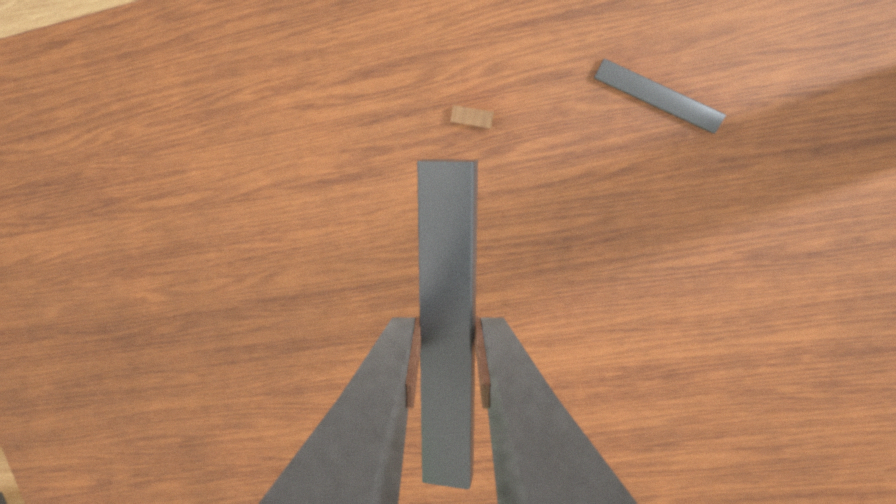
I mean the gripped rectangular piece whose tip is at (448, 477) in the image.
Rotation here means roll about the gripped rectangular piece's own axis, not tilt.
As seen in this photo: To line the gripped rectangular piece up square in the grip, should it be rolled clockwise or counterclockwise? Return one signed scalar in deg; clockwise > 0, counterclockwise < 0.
-12
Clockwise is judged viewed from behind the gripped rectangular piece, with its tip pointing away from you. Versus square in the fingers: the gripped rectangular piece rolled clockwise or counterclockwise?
clockwise
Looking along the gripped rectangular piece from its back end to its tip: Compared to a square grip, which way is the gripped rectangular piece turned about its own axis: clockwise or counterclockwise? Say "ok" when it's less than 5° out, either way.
clockwise
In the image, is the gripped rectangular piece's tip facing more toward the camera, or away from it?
away
